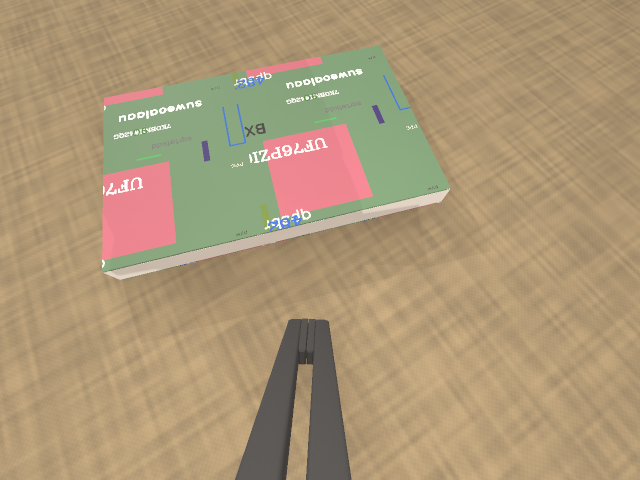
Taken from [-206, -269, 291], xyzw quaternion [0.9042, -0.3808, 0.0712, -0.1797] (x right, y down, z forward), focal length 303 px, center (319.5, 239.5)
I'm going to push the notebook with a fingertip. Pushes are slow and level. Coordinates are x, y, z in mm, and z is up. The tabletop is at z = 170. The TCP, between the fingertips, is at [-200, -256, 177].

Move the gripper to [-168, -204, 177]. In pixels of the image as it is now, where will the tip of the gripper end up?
[276, 186]

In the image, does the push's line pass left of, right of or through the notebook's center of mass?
Through it

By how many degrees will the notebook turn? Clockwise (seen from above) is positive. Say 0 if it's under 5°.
0

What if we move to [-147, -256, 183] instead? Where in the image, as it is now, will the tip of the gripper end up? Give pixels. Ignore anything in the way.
[404, 223]

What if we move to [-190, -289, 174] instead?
[394, 371]
